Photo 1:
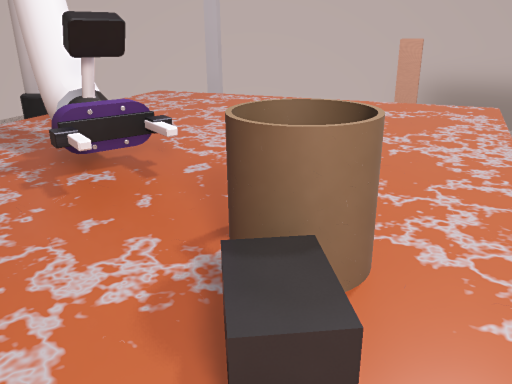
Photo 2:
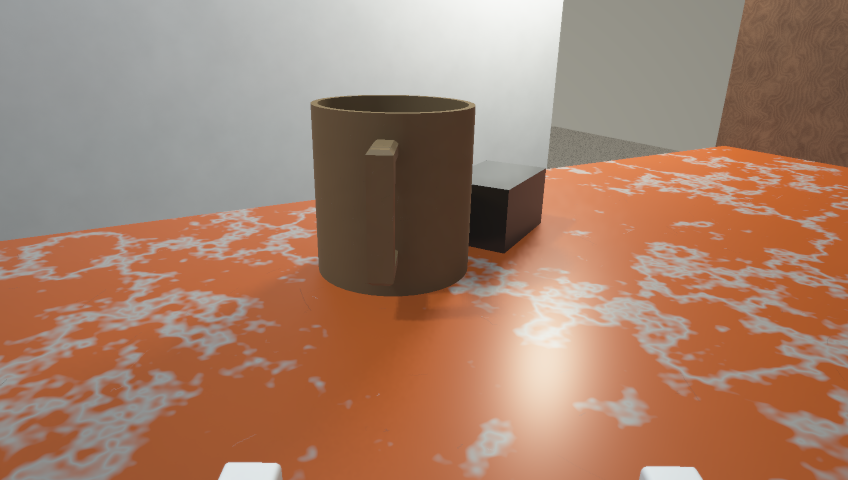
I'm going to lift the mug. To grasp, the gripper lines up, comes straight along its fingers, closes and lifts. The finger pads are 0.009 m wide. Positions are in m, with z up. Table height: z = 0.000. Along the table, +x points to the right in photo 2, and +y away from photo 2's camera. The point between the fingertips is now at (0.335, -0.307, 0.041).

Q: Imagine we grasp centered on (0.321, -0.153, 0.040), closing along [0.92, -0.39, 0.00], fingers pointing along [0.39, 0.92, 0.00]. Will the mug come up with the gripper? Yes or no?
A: Yes
